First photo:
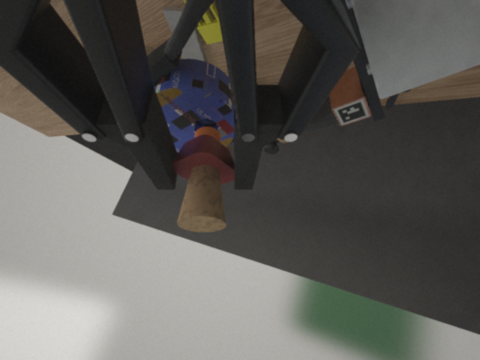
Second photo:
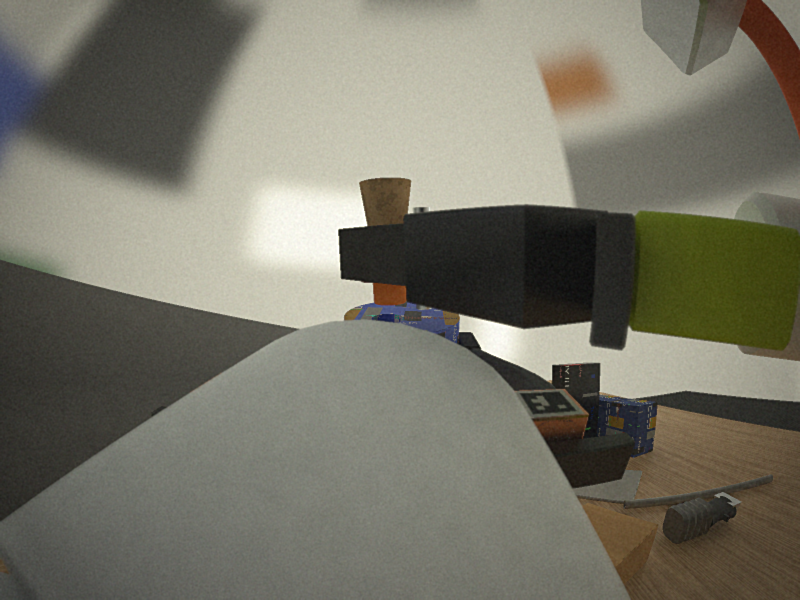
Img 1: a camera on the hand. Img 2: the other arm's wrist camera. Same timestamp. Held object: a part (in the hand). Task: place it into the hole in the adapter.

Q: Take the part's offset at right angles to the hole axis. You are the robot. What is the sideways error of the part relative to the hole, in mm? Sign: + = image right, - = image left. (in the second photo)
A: +1.2 mm
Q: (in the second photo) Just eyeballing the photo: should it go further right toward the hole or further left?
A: It should go further left.
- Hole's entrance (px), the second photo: (387, 318)
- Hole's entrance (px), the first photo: (205, 127)
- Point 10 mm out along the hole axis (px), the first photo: (204, 140)
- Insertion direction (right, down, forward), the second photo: [0.00, 0.97, 0.24]
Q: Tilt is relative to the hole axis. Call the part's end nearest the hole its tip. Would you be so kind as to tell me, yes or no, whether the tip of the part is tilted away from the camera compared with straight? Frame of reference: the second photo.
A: No
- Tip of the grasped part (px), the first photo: (207, 134)
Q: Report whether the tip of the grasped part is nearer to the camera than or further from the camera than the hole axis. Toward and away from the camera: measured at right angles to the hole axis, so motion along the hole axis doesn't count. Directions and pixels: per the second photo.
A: Nearer
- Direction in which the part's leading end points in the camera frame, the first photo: [0.00, -0.86, 0.50]
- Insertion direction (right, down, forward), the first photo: [0.00, -0.84, 0.55]
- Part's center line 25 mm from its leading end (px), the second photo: (387, 246)
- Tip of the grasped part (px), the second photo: (390, 302)
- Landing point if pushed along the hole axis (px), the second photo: (390, 321)
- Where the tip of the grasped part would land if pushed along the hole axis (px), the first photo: (208, 123)
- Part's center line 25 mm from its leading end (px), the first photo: (205, 172)
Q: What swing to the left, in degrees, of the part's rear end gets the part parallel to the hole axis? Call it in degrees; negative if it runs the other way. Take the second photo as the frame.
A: -2
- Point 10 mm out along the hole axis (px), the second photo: (387, 297)
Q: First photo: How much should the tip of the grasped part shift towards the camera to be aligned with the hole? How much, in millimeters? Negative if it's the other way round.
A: -3.8
